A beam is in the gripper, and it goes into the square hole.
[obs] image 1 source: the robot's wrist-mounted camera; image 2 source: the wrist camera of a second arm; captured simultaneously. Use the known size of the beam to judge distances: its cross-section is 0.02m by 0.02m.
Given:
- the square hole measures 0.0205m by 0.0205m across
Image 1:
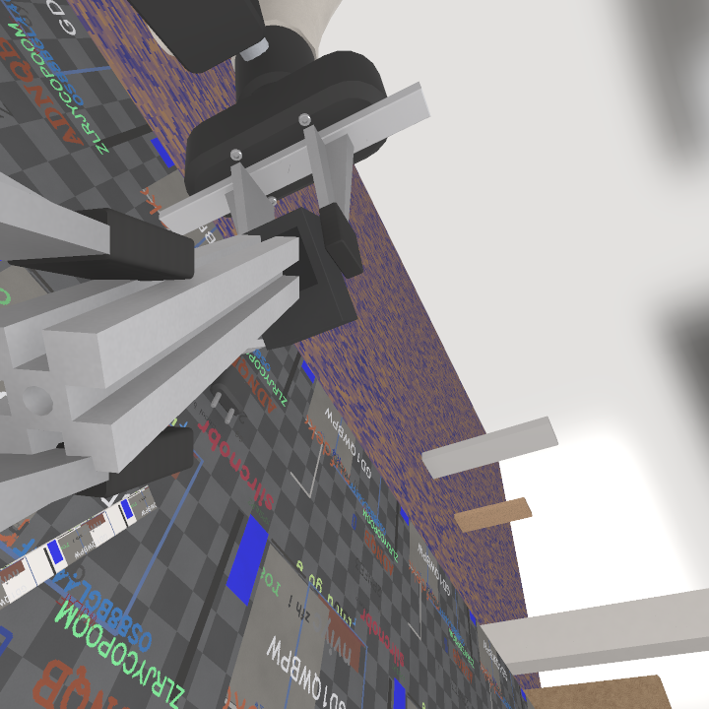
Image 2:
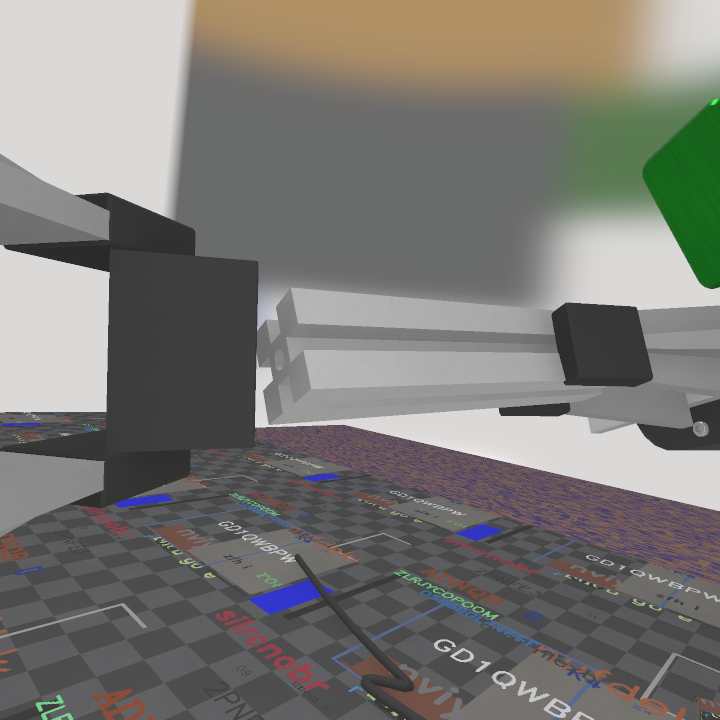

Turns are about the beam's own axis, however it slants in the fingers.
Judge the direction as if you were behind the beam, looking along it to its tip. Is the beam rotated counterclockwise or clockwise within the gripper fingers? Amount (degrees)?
Clockwise, 4°
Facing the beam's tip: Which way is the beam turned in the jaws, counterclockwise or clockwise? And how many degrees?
Counterclockwise, 4°
